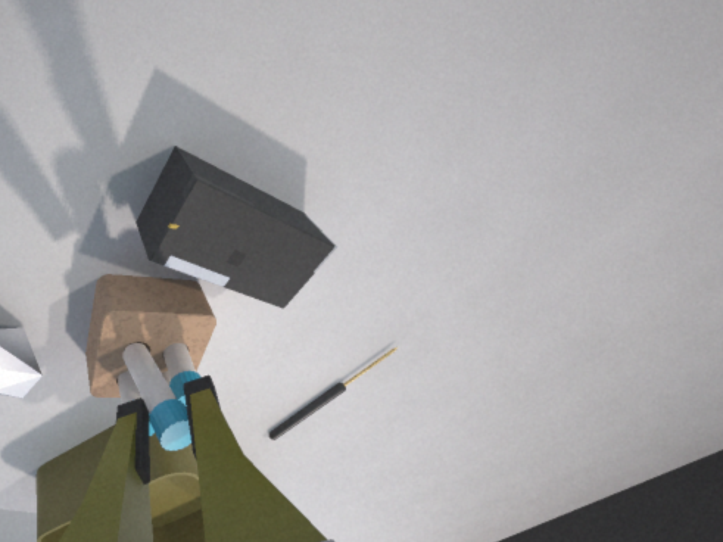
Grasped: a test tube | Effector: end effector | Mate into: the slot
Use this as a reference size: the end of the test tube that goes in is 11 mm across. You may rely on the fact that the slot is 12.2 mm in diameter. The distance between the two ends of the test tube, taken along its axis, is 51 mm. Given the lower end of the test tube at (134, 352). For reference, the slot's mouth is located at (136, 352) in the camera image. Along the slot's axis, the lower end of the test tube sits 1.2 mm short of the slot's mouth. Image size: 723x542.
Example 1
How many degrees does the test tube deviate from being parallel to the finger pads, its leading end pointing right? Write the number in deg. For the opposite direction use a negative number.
-15
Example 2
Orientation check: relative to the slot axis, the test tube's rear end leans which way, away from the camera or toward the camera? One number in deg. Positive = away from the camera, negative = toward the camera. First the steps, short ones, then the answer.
If it were straight, the test tube would be seen about 46° from end-on
It's seen about 39° from end-on
Its rear end leans 46 - 39 = 7° toward the camera, so its leading end points away from the camera
Answer: -7
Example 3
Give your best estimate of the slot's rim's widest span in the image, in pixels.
28 px
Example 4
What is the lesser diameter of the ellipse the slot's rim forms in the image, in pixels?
19 px
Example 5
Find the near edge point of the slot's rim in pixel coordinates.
(134, 342)
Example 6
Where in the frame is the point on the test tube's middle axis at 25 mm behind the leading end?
(153, 388)
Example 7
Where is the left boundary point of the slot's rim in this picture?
(123, 355)
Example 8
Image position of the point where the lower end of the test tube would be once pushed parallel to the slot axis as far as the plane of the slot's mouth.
(134, 350)
